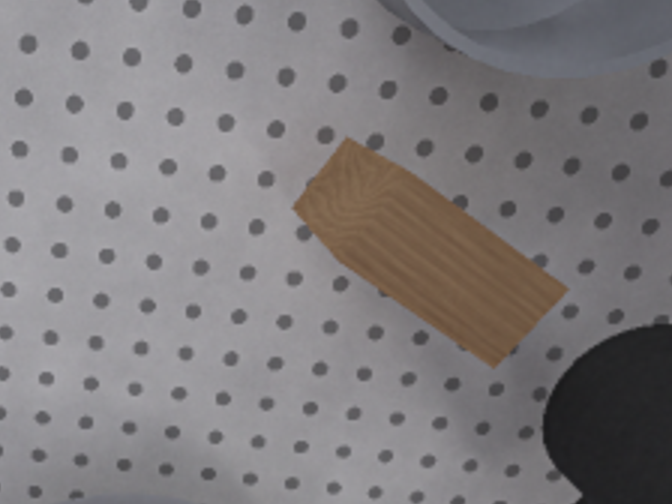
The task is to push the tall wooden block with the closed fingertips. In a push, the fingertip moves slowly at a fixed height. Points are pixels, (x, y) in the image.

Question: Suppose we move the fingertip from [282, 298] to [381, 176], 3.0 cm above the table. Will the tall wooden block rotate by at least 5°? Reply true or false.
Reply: true
